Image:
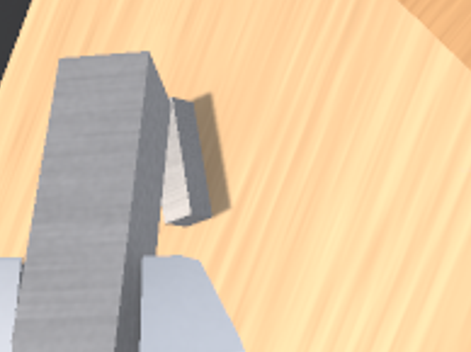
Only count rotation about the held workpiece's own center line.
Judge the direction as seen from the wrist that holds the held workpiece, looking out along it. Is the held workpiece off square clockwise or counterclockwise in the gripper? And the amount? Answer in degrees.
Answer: 12.7° counterclockwise
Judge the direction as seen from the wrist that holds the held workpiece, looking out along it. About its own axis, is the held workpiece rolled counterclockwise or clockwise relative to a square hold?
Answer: Counterclockwise
